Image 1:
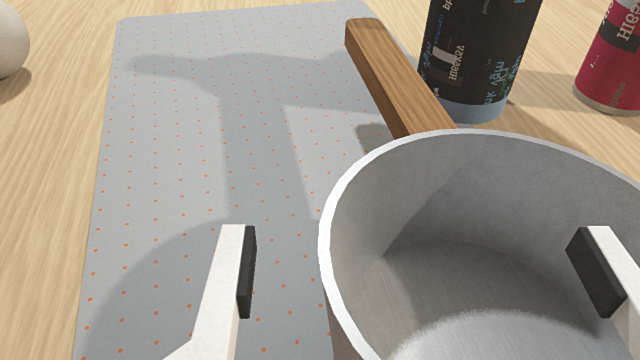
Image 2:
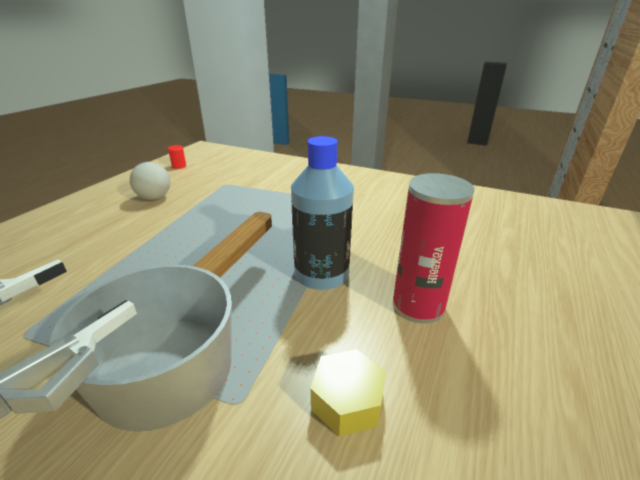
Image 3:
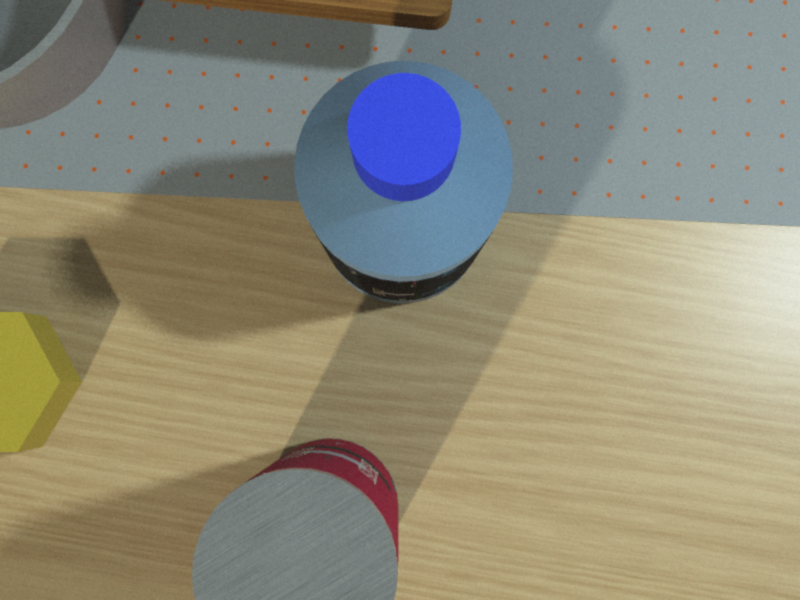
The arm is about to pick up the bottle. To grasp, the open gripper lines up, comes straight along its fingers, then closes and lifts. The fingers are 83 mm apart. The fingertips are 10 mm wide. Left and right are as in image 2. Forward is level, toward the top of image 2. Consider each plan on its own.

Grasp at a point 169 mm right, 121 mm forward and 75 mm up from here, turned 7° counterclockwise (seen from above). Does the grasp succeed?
No

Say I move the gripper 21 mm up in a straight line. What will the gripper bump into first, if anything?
Nothing
